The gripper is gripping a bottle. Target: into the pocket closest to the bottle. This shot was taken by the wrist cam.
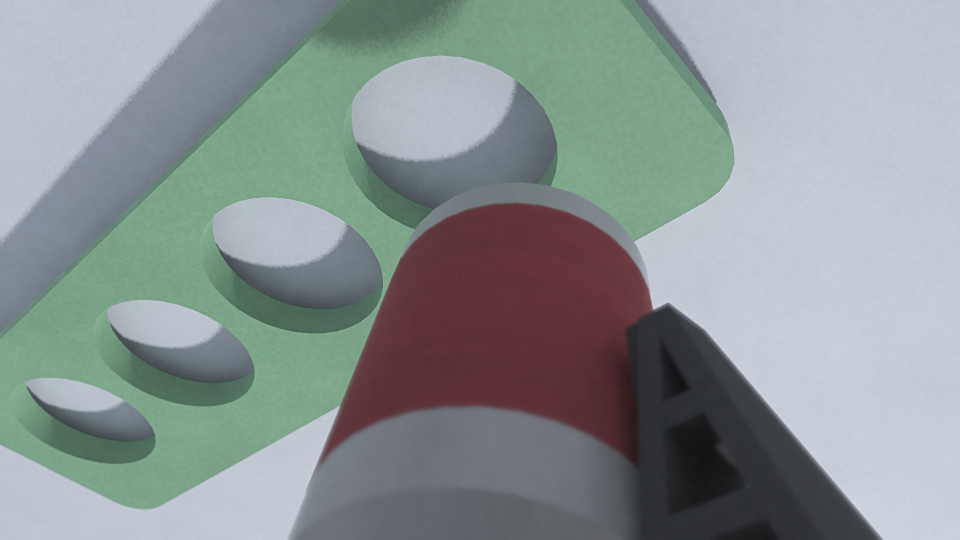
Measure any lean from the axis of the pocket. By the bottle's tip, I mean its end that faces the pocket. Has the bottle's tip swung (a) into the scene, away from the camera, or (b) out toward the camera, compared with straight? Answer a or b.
a
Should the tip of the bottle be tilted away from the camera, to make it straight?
No
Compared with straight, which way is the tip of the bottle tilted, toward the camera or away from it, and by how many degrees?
Away from the camera, 10°
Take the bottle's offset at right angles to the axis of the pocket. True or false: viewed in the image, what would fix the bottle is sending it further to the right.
False
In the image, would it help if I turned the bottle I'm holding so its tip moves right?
No
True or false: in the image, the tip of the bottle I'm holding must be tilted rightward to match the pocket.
False
